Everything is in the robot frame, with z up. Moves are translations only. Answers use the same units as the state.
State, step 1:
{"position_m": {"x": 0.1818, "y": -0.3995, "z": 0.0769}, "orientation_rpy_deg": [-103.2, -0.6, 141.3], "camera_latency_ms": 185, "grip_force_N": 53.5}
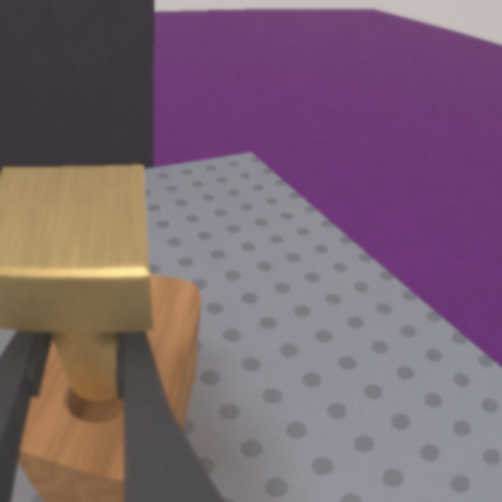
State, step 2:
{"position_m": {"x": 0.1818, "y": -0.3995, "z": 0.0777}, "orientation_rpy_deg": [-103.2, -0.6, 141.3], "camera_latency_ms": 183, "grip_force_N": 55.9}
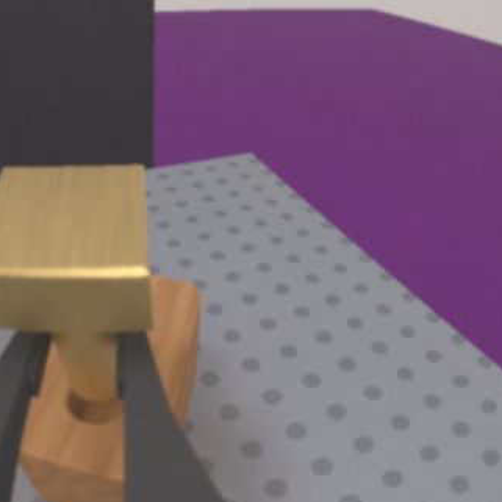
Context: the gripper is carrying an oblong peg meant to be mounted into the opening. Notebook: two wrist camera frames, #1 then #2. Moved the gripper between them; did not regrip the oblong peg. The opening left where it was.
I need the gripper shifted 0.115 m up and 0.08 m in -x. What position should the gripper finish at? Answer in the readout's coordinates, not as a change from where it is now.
{"x": 0.1018, "y": -0.3995, "z": 0.1927}

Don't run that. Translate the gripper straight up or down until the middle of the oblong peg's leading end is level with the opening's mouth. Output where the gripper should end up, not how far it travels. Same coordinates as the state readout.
{"x": 0.1818, "y": -0.3995, "z": 0.0679}
